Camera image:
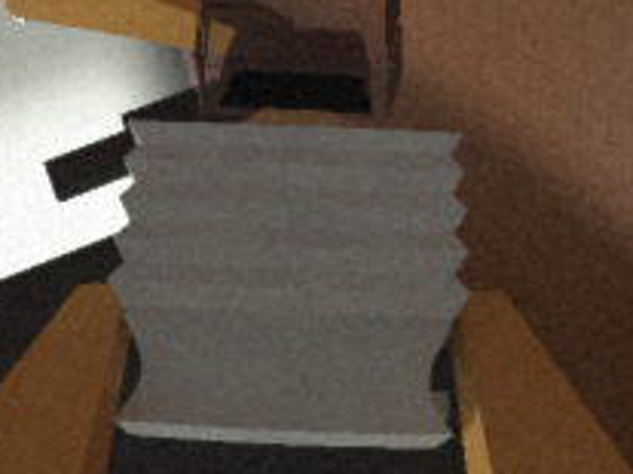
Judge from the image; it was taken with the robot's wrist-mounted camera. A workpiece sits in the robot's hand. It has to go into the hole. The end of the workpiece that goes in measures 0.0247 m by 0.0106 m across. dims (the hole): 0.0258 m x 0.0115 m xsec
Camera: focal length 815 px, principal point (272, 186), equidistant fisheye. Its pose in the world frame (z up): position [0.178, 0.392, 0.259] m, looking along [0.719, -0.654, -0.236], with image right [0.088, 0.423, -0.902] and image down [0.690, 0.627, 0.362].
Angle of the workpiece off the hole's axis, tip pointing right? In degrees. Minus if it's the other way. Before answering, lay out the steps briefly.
Tip at (296, 118)
30 mm back along its center line: (288, 310)
If it were straight, that would be at (288, 310)
The difference has a component of 0.0 px left
At about 7.32 px/mm, that's 0.0 / 7.32 = 0.0 mm
Its tail end leans asin(0.0 / 30) = 0° that way
Answer: 0
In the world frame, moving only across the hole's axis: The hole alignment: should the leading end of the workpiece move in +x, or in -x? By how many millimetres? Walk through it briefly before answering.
Move right ≈ -0.2 mm, along [0.10, 0.47, -0.88]
Move away from the camera ≈ 3.4 mm, along [0.94, -0.32, -0.07]
x: -0.2 × 0.1 + 3.4 × 0.94 = 3.2 mm
Answer: +x, 3.2 mm
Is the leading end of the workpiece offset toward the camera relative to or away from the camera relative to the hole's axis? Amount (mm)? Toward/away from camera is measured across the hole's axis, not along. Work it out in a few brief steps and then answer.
Tip at (296, 118), hole at (296, 92)
Gap along the axis ≈ 6.8 mm
Pushed straight in, it lands at (298, 81)
Its miss has a component of 11.5 px toward the camera
Scale that way ≈ 3.37 px/mm
Offset = 11.5 / 3.37 = 3.4 mm
Answer: Toward, 3.4 mm
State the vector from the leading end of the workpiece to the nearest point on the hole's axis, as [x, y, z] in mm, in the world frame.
[3.2, -1.2, 0.0]
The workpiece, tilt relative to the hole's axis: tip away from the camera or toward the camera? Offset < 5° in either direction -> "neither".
neither
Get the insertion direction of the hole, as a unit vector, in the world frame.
[-0.32, -0.82, -0.47]
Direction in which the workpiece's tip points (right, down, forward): [0.05, -0.90, 0.42]
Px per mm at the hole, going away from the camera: 3.3
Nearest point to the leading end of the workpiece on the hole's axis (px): (294, 129)
